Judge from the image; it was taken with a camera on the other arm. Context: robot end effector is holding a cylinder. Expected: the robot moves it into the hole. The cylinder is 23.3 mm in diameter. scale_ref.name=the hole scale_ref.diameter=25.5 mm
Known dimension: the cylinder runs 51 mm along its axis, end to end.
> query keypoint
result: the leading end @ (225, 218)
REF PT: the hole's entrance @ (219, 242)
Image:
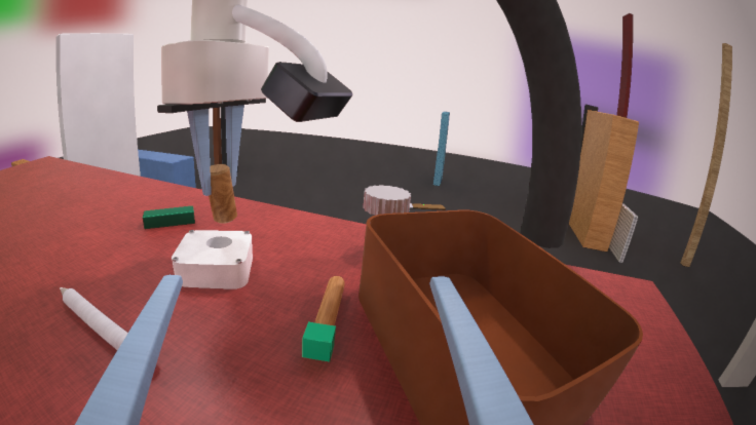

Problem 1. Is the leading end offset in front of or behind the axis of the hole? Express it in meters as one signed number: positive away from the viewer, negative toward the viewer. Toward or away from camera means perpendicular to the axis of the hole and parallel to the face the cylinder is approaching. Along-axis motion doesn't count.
0.008
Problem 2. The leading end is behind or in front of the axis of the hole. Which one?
behind
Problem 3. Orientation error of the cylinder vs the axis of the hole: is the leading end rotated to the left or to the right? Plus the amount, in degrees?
6.6° right
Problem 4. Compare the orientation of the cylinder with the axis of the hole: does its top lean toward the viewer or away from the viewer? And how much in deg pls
6.3° toward
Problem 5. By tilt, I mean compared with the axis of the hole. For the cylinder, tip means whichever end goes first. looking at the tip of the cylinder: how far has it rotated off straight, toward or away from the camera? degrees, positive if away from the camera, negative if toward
+6.3°
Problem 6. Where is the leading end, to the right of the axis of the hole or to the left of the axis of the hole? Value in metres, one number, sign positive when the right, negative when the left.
0.008
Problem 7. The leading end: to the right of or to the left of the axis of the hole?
right
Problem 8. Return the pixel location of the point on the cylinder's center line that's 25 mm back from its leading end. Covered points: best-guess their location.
(221, 194)
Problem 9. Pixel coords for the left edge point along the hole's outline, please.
(206, 243)
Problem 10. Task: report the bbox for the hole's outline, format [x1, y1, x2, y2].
[206, 236, 232, 248]
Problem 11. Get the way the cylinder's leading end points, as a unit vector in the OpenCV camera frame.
[0.05, 0.88, 0.48]
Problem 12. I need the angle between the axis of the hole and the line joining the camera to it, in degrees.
63.6
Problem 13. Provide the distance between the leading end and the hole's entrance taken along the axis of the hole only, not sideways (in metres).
0.021
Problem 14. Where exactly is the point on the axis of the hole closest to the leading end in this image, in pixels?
(217, 222)
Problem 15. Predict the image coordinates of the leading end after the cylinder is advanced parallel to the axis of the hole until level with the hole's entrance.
(227, 237)
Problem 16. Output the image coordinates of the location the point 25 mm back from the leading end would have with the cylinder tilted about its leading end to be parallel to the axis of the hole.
(224, 193)
